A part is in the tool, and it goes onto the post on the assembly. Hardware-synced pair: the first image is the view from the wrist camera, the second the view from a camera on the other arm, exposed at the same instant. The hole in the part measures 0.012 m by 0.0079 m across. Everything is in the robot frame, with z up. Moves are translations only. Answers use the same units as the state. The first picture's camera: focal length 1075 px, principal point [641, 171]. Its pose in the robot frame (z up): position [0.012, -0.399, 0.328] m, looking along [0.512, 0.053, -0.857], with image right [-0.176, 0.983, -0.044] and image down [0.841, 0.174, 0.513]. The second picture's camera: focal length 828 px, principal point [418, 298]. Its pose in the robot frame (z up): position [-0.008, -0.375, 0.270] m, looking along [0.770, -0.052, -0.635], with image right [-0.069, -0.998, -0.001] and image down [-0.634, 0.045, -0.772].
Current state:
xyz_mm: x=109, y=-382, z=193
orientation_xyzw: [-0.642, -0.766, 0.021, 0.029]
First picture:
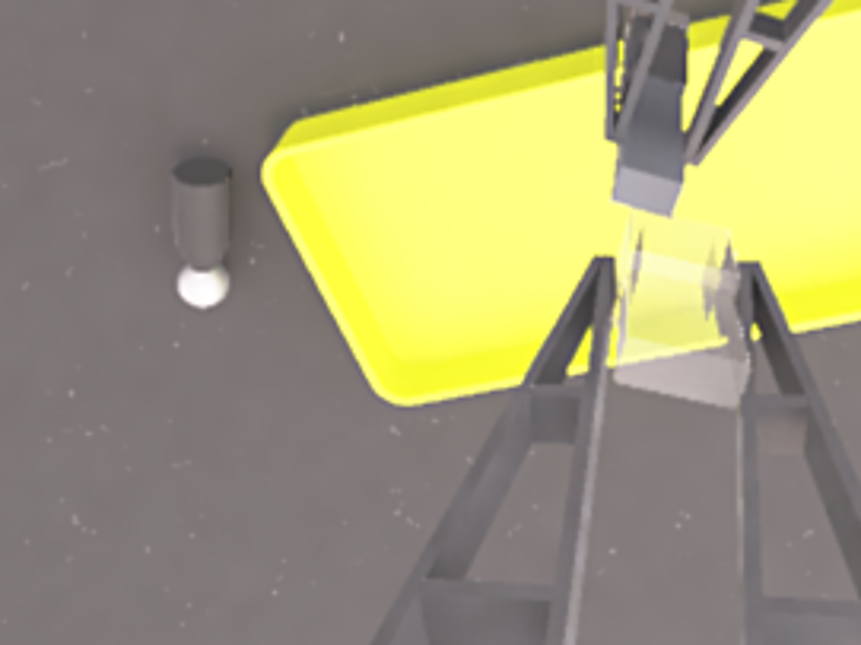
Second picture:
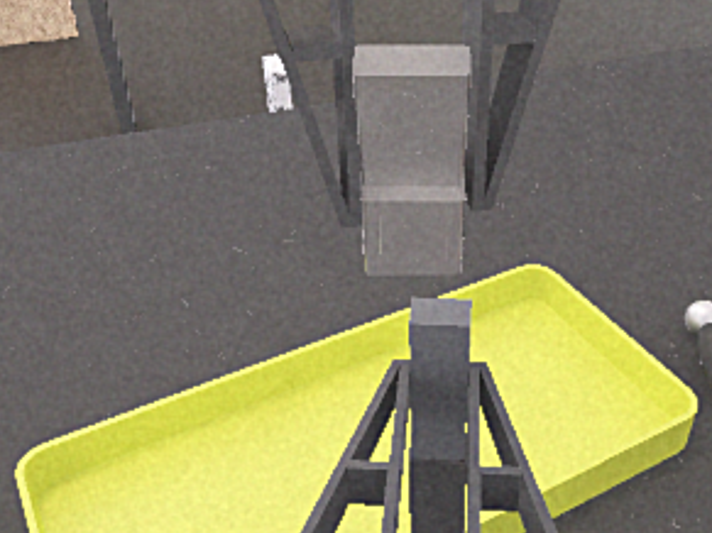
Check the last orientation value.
[-0.642, -0.766, 0.021, 0.029]

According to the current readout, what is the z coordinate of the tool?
193

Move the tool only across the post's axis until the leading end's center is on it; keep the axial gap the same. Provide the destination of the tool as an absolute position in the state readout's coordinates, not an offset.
x=107, y=-387, z=193

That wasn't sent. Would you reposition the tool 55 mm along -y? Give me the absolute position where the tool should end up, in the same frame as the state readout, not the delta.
x=109, y=-437, z=193
